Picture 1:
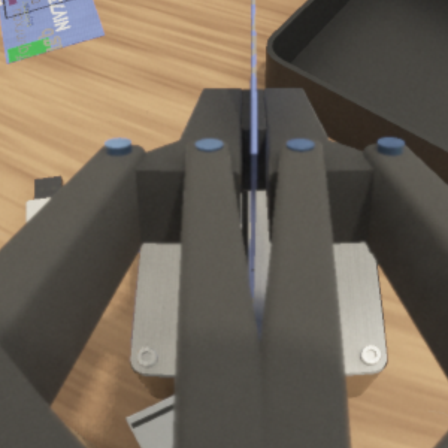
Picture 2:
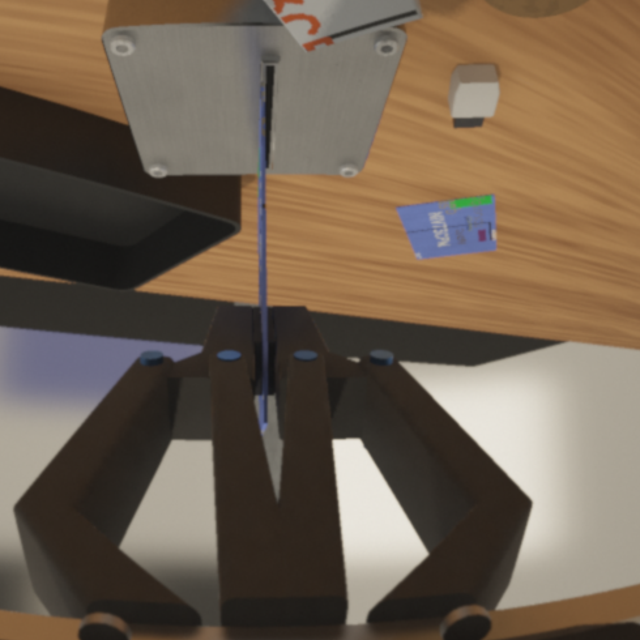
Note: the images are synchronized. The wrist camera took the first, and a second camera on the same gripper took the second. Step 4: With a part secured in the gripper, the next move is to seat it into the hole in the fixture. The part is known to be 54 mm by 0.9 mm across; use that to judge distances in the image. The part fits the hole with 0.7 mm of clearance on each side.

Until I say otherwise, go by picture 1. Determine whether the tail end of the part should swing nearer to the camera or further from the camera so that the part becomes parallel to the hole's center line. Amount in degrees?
0°
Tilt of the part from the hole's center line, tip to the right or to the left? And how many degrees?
0°
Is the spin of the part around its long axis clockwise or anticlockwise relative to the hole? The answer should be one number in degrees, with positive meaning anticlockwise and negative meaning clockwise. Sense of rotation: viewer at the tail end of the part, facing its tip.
0
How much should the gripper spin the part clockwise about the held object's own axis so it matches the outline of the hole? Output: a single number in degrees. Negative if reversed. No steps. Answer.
0
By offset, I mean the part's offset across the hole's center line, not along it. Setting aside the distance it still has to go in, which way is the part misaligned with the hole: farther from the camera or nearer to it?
Farther
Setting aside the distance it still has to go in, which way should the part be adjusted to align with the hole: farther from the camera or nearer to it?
Nearer
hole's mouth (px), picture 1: [245, 251]
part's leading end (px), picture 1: [251, 237]
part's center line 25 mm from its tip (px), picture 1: [252, 197]
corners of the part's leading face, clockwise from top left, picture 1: [250, 170], [252, 170], [253, 313], [250, 313]
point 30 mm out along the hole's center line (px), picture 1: [244, 204]
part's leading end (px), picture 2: [260, 135]
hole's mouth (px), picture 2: [267, 123]
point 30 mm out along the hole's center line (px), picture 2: [269, 215]
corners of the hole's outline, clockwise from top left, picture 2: [266, 65], [275, 65], [269, 168], [262, 168]
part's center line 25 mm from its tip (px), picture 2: [261, 211]
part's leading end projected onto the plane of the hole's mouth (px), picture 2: [260, 130]
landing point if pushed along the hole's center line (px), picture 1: [251, 240]
